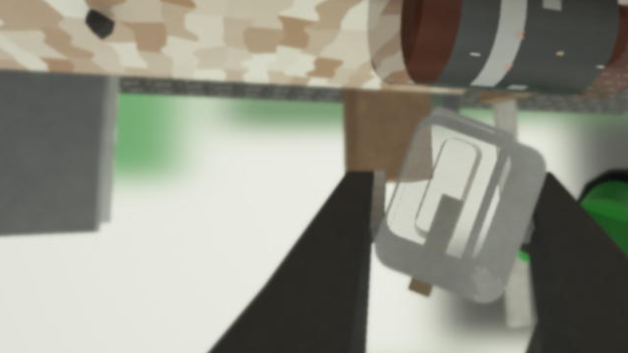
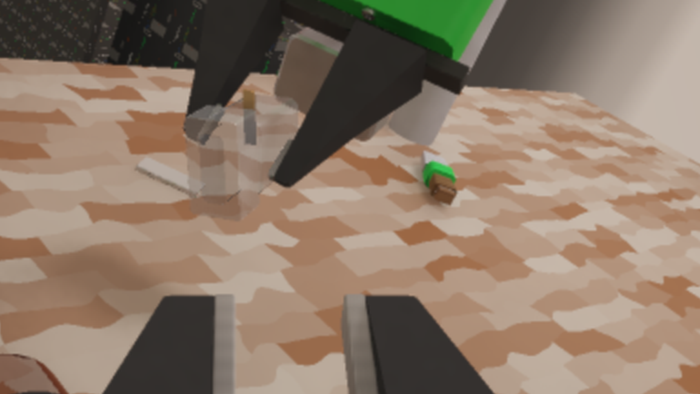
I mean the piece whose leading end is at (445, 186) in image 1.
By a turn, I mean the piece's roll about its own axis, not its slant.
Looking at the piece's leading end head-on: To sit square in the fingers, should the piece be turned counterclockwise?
No
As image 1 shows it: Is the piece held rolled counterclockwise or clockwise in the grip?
Clockwise
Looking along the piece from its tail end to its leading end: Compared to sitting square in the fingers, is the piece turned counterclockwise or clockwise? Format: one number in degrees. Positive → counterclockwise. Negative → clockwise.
-20
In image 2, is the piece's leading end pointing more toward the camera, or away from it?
Toward
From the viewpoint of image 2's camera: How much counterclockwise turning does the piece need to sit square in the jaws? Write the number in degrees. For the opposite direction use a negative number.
-20
